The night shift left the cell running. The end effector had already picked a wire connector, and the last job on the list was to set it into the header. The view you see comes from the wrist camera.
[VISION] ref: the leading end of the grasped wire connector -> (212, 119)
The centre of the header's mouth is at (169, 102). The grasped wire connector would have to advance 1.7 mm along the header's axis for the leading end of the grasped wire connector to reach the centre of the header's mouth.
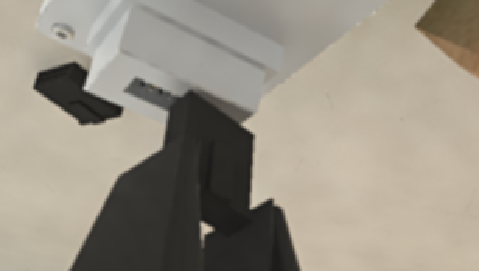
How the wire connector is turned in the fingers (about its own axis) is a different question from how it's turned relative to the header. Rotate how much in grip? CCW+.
-4.9°

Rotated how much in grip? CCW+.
+4.9°

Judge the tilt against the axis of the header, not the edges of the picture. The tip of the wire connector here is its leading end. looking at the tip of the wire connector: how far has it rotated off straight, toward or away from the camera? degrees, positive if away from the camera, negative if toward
+17.3°

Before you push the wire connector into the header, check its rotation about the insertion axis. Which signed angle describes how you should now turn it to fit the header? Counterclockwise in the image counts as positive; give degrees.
+11.8°

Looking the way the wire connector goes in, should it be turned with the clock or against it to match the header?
Against it

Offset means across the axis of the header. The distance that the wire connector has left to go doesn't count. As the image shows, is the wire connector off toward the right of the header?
Yes

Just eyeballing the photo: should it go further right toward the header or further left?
It should go further left.
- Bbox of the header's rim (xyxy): [122, 76, 216, 126]
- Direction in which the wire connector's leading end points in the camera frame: [0.00, -0.75, 0.66]
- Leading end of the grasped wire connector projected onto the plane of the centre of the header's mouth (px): (214, 112)
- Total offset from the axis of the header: 9 mm
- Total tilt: 17.9°
